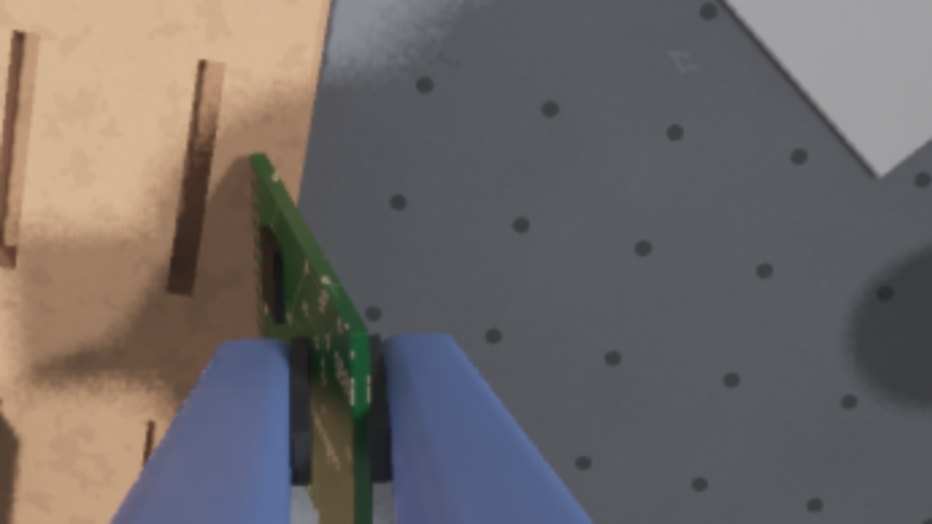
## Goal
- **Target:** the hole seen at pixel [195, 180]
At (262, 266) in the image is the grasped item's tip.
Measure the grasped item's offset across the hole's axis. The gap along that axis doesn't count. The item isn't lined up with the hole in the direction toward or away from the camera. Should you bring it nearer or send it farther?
Nearer
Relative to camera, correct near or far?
Near
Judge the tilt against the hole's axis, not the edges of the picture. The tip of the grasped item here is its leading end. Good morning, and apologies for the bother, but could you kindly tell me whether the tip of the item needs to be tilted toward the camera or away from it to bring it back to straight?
Toward
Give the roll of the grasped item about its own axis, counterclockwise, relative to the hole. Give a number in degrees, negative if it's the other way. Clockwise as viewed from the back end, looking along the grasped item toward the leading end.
10
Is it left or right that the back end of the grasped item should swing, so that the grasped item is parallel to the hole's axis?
Left
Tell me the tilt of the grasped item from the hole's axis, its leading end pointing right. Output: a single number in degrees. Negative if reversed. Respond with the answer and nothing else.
-13
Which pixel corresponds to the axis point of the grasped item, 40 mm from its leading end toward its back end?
(349, 446)
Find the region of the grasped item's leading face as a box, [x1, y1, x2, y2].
[249, 151, 273, 376]
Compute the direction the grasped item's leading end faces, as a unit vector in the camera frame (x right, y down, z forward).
[-0.22, -0.31, 0.93]
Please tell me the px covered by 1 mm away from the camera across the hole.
8.7
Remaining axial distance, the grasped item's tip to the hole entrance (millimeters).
3.0 mm
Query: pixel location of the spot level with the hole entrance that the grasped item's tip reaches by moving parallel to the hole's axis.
(263, 255)
